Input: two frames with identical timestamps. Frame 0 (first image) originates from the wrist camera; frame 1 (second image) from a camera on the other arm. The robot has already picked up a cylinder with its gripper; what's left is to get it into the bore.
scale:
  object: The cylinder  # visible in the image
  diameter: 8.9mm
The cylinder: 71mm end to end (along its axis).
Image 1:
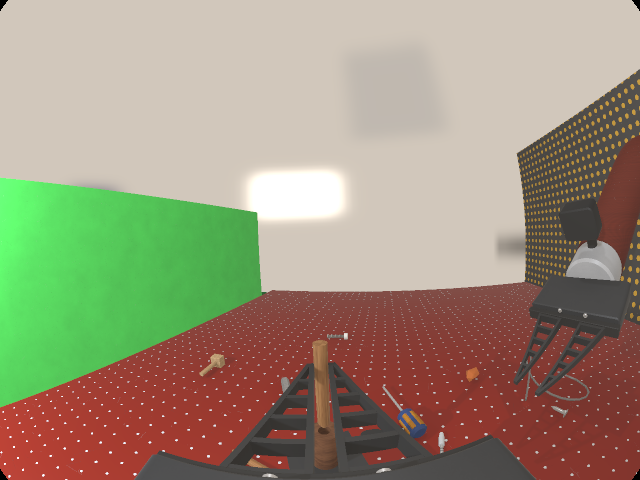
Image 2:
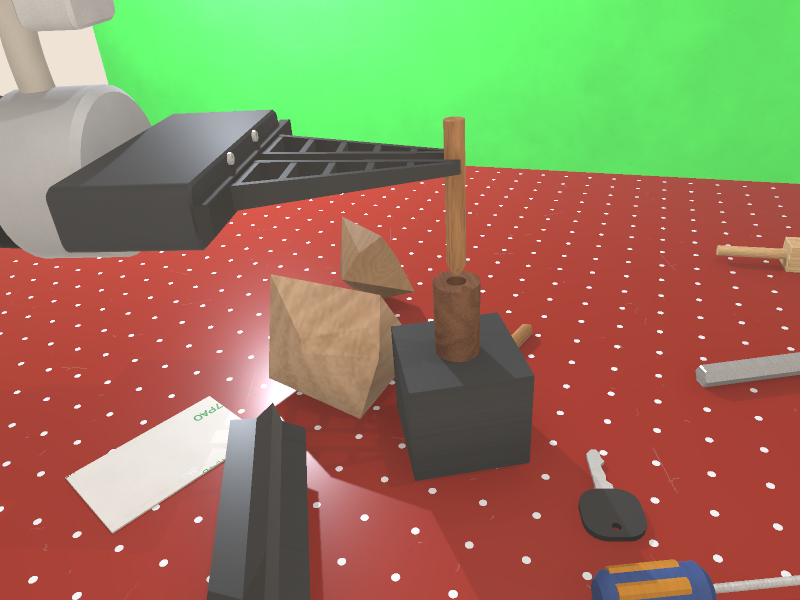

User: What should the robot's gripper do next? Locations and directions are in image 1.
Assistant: It's lined up and straight, so guide it straight in.

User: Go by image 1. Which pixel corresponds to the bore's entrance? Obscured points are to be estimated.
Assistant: (324, 430)

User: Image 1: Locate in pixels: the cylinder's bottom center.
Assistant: (324, 426)

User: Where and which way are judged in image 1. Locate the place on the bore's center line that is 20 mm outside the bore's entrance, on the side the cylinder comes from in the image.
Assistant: (323, 411)

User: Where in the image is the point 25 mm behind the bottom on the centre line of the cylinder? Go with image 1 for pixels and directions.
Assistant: (322, 401)

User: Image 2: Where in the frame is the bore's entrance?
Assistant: (456, 280)

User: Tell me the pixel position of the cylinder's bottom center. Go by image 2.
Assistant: (456, 274)

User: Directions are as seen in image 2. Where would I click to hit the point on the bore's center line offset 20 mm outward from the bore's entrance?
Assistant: (455, 241)

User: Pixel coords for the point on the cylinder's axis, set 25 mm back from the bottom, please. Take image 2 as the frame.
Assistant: (455, 223)

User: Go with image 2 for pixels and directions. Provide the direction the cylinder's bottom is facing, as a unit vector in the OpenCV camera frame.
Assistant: [0.06, 0.87, 0.49]

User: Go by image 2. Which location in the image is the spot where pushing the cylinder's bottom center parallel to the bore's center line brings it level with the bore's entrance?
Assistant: (456, 280)

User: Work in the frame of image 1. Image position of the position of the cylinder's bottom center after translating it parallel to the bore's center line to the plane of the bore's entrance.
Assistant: (324, 430)
